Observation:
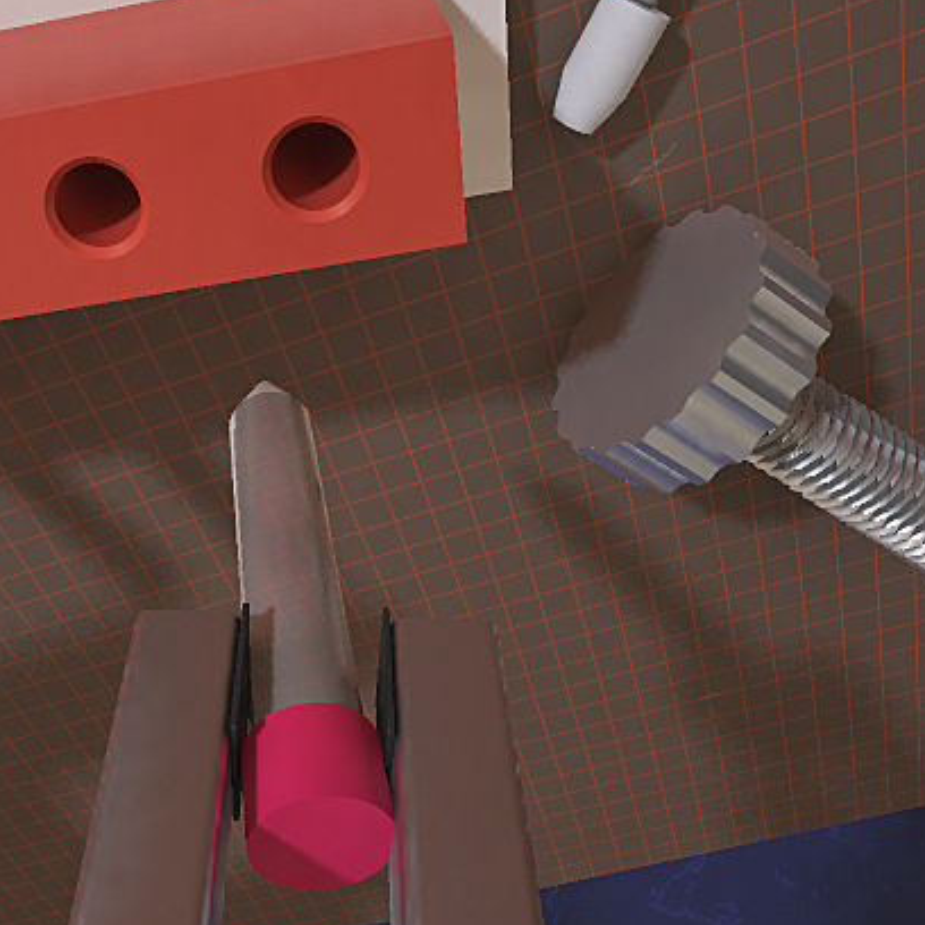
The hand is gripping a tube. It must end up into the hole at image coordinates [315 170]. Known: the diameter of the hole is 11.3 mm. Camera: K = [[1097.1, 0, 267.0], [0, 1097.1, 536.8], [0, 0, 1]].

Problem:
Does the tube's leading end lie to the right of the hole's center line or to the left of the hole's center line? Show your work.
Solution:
Tip at x=265, y=389, hole at x=315, y=170
Gap along the axis ≈ 4.7 mm
Pushed straight in, it lands at x=265, y=372
Its miss has a component of 58.9 px to the left
Scale that way ≈ 7.44 px/mm
Offset = 58.9 / 7.44 = 7.9 mm
Final answer: Left
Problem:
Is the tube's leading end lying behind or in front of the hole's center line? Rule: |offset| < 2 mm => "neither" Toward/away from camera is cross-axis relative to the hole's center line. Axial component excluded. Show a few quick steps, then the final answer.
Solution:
Tip at x=265, y=389, hole at x=315, y=170
Gap along the axis ≈ 4.7 mm
Pushed straight in, it lands at x=265, y=372
Its miss has a component of 198.0 px away from the viewer
Scale that way ≈ 6.93 px/mm
Offset = 198.0 / 6.93 = 28.6 mm
Final answer: Behind
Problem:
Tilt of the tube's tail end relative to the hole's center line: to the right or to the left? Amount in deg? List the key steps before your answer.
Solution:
Tip at x=265, y=389
50 mm back along its center line: x=296, y=636
If it were straight, that would be at x=266, y=637
The difference has a component of 29.6 px to the right
At about 9.66 px/mm, that's 29.6 / 9.66 = 3.1 mm
Its tail end leans asin(3.1 / 50) = 4° that way, so its tip points to the left
Final answer: Right, 4°
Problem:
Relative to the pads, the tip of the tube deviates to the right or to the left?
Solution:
Left
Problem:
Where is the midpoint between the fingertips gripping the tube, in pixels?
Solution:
x=314, y=652
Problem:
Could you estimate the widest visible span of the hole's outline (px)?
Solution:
90 px
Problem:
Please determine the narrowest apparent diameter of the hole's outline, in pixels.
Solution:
87 px
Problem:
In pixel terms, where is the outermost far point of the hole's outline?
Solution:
x=316, y=214
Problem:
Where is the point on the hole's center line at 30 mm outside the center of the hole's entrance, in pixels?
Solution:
x=326, y=272
